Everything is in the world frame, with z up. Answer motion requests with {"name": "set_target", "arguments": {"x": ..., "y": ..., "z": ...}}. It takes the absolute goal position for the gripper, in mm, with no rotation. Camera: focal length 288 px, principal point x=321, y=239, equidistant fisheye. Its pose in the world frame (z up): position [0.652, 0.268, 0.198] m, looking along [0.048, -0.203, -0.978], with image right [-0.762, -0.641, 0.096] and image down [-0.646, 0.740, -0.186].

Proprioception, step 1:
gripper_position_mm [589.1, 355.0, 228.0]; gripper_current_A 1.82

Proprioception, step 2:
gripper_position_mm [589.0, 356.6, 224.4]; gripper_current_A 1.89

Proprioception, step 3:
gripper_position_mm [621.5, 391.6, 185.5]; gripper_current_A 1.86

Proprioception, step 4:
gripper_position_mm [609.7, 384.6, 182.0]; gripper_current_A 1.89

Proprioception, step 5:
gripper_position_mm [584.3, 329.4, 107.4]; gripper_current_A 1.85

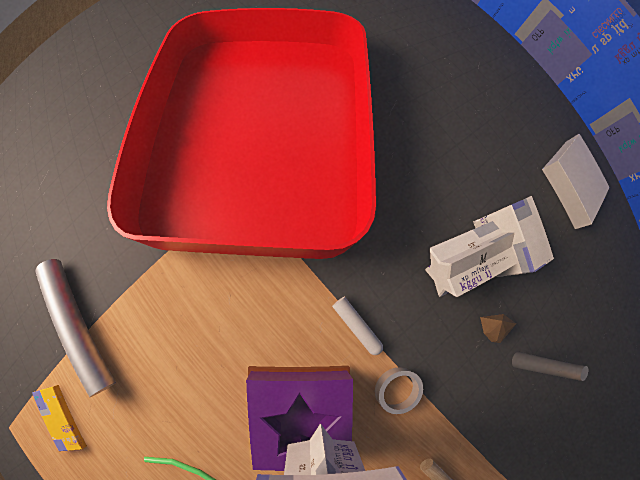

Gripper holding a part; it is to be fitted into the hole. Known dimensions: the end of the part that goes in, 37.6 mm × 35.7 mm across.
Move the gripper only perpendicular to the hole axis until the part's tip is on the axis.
{"name": "set_target", "arguments": {"x": 597.0, "y": 331.5, "z": 107.4}}
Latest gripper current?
1.85 A
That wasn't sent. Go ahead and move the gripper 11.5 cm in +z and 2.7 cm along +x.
{"name": "set_target", "arguments": {"x": 611.3, "y": 329.4, "z": 222.4}}
